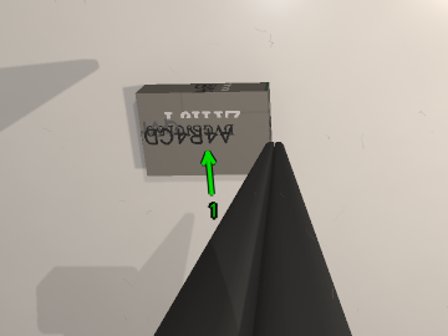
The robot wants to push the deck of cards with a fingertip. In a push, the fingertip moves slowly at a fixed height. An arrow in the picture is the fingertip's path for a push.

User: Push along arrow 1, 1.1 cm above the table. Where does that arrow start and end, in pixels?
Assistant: From (211, 193) to (207, 152)

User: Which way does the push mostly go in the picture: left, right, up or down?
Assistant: up

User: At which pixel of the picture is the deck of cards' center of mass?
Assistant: (208, 129)

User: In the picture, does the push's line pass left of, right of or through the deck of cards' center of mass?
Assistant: Through it

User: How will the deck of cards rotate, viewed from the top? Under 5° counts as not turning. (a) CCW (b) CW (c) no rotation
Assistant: c
